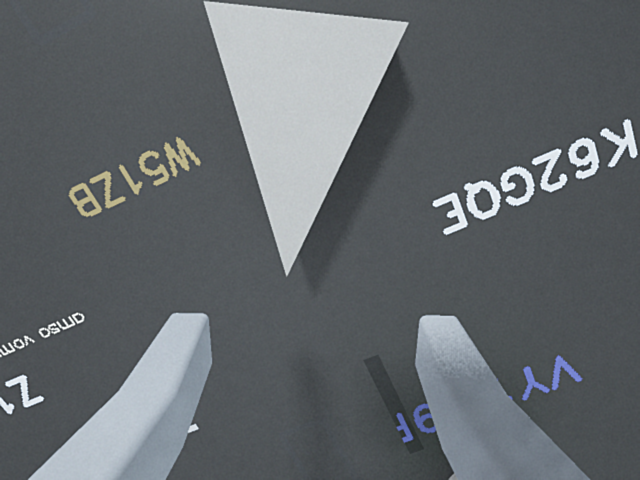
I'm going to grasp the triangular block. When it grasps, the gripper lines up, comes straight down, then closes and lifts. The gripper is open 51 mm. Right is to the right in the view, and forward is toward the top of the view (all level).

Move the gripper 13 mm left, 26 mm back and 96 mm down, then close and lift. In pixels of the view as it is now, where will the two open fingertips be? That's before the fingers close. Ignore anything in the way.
(230, 272) and (343, 273)

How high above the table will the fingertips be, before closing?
14 mm

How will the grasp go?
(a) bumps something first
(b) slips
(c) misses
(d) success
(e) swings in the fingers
c
